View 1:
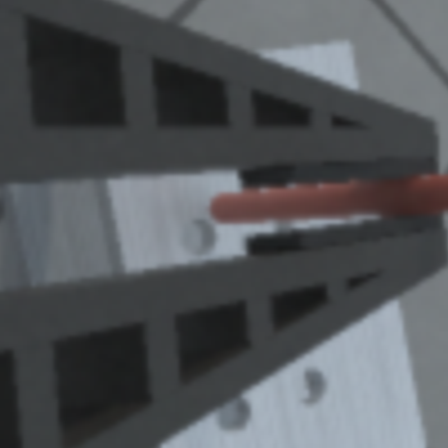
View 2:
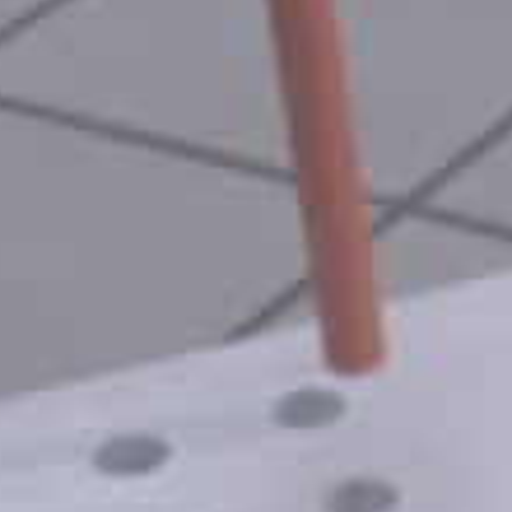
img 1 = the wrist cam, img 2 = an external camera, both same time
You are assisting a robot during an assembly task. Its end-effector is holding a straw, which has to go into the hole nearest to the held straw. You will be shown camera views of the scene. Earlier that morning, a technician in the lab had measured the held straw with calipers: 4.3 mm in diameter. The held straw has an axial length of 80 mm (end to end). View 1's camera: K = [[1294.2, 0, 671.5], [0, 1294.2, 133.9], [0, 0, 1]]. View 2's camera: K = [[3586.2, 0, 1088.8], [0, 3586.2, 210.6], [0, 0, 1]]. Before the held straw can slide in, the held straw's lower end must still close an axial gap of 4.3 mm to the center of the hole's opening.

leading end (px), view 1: (223, 208)
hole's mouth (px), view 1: (199, 237)
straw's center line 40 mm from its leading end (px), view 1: (405, 196)
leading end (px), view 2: (356, 359)
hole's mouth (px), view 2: (307, 408)
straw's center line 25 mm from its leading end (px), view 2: (306, 40)
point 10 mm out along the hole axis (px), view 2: (289, 287)
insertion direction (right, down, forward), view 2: [0.01, 0.86, 0.51]
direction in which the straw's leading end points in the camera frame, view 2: [0.02, 0.86, 0.51]
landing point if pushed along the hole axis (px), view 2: (363, 410)
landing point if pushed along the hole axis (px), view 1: (207, 210)
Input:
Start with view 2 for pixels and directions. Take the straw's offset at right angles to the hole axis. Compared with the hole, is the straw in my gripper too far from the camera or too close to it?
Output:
It's too close to the camera.
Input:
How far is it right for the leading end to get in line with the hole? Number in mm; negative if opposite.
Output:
-4
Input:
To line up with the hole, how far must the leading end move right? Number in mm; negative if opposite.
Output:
-4
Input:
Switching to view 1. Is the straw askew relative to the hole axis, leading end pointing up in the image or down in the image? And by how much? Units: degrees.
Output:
up, 0.8°
